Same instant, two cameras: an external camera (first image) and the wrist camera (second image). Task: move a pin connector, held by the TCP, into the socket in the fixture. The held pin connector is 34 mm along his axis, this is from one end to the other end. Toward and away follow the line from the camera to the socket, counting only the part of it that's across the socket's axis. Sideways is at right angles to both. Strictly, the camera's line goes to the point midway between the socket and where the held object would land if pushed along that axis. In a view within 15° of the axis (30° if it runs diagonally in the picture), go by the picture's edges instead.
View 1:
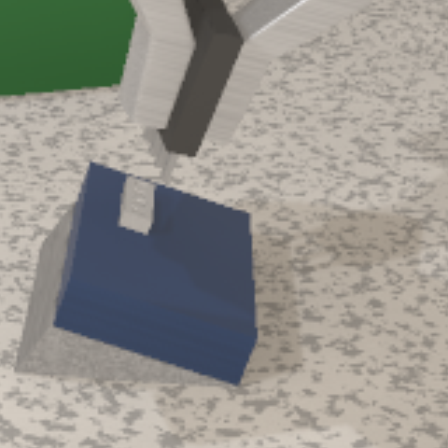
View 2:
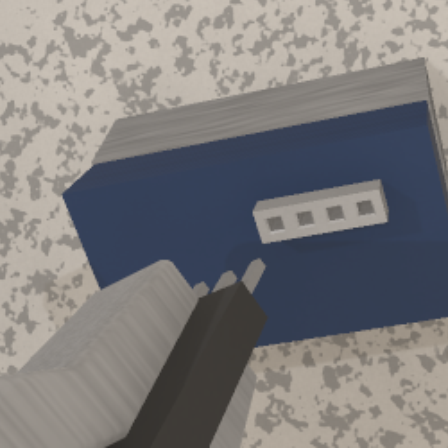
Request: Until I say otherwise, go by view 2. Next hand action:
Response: Tilt the pin connector's back end 5° to the right and 5° nearer to the camera, pivoting on its tip. Turn it 17° clockwise, as seen from its back end. Shift the pin connector 11.1 mm to the right and 6.5 mm nearer to the camera. Then push it straight in.
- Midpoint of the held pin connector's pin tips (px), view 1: (155, 159)
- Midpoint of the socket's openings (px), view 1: (139, 197)
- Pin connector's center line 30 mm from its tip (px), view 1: (209, 26)
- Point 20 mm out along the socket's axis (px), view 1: (171, 110)
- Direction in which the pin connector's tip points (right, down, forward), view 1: [-0.31, 0.82, 0.48]
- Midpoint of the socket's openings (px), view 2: (319, 217)
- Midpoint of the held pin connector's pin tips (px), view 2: (216, 281)
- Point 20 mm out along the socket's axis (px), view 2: (294, 306)
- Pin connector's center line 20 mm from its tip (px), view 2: (136, 412)
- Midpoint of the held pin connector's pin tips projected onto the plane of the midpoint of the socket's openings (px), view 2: (243, 225)
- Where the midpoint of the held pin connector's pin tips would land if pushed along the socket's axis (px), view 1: (133, 219)
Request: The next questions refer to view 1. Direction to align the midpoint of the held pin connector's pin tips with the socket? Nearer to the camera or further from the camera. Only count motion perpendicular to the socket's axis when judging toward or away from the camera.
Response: Further
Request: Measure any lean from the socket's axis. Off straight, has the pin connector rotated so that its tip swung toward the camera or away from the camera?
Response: Away from the camera
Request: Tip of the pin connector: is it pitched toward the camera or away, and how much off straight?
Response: Away, 6°
